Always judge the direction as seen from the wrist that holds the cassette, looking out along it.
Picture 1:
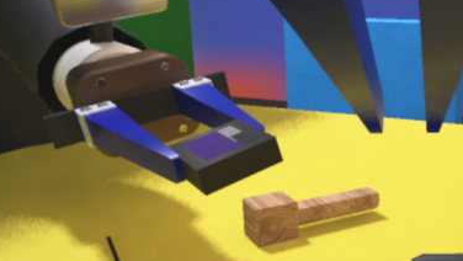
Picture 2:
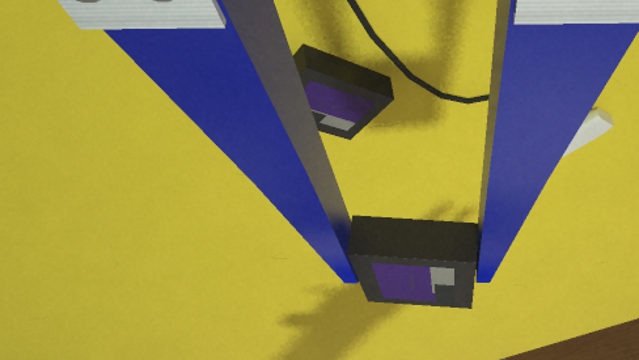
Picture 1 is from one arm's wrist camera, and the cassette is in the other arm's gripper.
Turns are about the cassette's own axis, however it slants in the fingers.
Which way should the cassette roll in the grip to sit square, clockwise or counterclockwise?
Counterclockwise
